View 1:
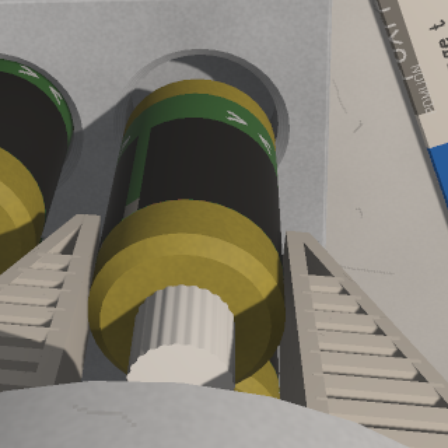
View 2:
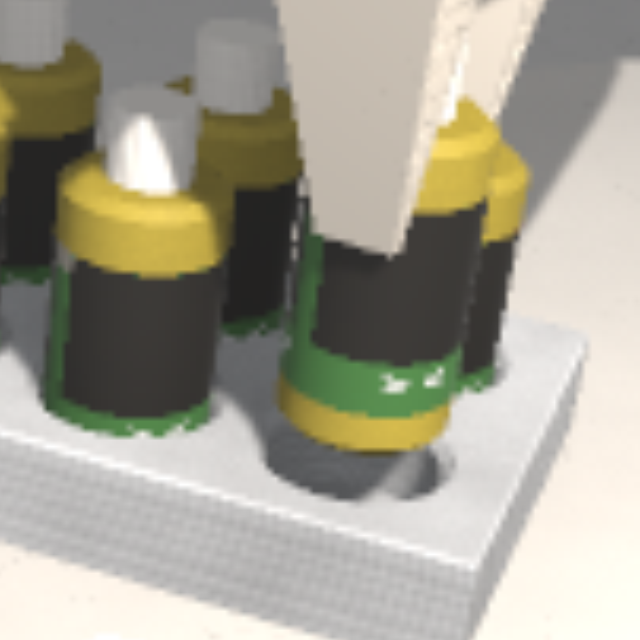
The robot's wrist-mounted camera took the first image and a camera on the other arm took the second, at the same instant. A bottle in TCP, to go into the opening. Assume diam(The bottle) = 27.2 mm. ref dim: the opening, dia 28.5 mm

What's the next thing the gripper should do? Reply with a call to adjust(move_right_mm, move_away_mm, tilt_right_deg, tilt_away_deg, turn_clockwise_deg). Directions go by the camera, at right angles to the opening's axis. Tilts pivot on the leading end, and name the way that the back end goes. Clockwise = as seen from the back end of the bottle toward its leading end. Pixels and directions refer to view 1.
adjust(0.2, 0.3, 0, 0, 0)
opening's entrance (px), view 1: (200, 129)
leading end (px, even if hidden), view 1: (198, 142)
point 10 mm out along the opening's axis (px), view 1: (198, 156)
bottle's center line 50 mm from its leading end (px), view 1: (185, 317)
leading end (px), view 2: (360, 417)
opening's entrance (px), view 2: (353, 448)
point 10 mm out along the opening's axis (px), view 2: (362, 392)
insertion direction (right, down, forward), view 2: [-0.10, 0.87, 0.49]
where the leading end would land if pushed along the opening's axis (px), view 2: (355, 448)
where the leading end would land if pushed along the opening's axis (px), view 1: (200, 128)
